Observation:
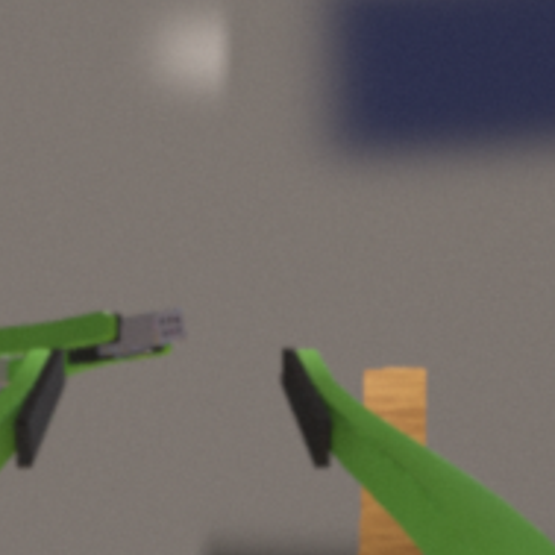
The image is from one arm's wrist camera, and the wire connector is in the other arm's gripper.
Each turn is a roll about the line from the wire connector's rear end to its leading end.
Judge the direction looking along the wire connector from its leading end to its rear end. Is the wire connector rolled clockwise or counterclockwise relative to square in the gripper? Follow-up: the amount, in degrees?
Counterclockwise, 17°

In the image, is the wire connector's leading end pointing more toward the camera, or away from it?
Toward
